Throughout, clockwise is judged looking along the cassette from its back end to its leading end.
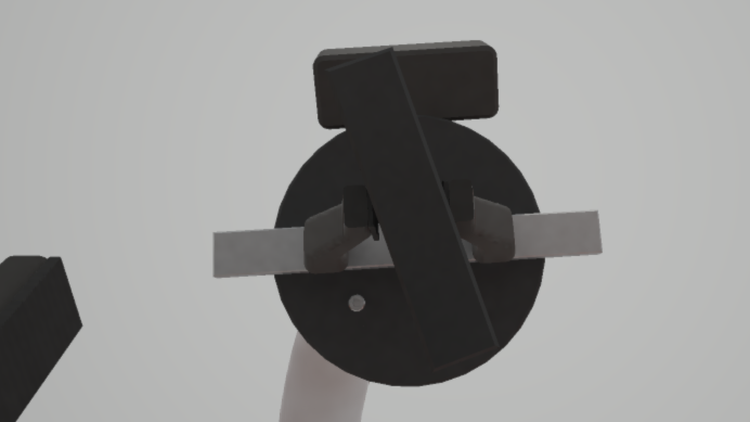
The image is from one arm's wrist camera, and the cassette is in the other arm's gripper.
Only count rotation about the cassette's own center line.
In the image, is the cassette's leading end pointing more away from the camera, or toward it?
Toward
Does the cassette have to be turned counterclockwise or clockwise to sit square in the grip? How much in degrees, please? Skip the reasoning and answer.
Counterclockwise, 16 degrees
